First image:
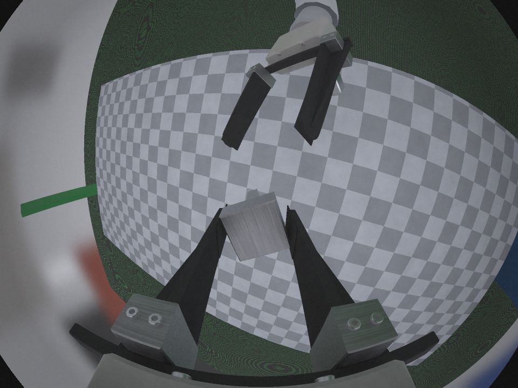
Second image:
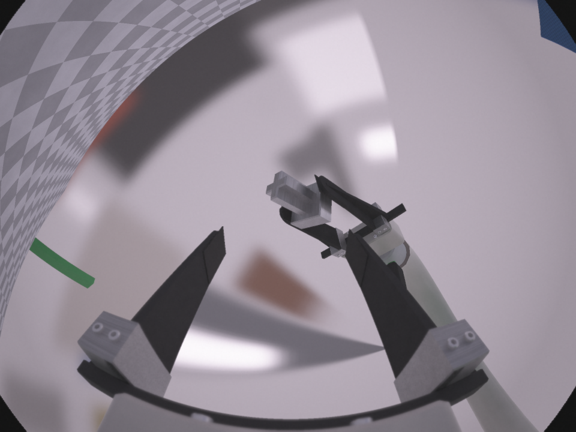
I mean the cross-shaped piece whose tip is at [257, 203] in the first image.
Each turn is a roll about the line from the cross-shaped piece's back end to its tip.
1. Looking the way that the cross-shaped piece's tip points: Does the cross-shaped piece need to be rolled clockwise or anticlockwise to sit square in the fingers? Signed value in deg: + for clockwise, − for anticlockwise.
20
